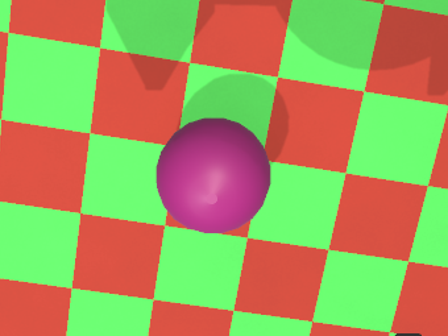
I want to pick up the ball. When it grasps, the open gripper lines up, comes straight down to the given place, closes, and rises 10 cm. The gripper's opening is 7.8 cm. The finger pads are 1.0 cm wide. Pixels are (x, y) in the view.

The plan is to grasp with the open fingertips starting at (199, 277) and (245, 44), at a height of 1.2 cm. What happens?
It's held firmly, and lifts cleanly.
